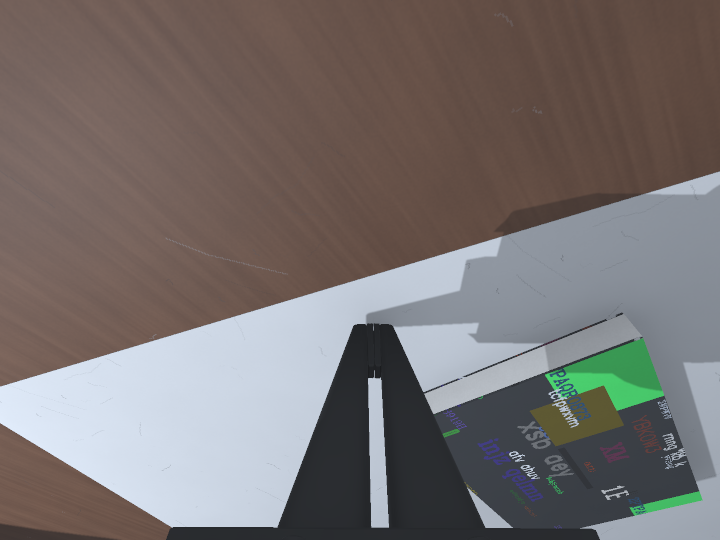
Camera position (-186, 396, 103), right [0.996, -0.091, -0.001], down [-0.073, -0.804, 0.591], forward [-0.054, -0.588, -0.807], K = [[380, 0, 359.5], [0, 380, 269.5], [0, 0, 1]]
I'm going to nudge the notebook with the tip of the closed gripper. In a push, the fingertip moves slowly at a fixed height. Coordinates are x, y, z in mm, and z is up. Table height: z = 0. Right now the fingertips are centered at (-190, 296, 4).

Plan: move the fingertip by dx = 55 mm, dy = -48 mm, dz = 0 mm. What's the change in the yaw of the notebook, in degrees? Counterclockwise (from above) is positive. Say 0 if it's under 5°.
0

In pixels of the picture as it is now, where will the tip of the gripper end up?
(507, 399)

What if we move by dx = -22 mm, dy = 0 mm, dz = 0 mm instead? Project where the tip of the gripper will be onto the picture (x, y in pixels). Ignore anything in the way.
(313, 333)

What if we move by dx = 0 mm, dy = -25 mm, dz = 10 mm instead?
(378, 394)

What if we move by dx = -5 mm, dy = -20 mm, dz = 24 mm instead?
(365, 421)
